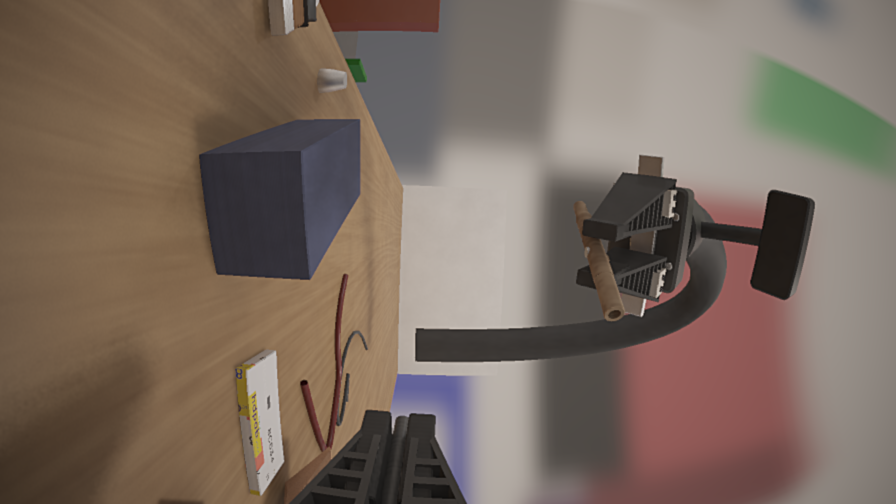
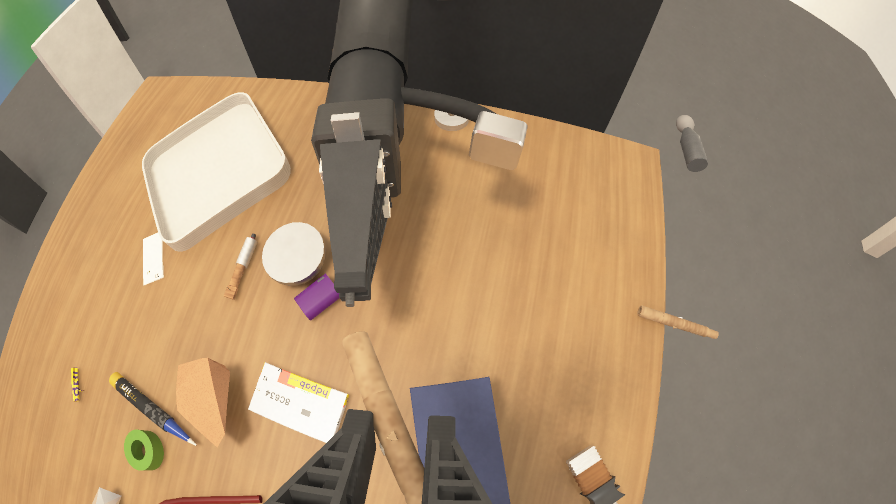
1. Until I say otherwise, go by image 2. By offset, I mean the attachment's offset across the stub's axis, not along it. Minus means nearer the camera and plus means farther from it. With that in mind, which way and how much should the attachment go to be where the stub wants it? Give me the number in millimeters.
+88.3 mm
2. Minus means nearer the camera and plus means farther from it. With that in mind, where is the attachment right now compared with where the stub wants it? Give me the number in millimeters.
-88.3 mm
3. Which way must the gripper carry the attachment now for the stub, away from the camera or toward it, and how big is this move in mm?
Away from the camera, 88.3 mm.
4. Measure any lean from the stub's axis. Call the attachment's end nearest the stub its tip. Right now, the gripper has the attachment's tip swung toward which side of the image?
Left
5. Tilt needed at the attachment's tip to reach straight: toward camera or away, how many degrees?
Toward, 6°
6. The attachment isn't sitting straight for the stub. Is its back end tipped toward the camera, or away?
Toward
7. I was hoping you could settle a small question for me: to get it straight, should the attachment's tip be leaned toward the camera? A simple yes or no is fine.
Yes
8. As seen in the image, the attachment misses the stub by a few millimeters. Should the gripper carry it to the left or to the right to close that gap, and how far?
To the left, 2.4 mm
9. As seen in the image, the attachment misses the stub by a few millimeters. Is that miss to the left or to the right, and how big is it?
To the right, 2.4 mm
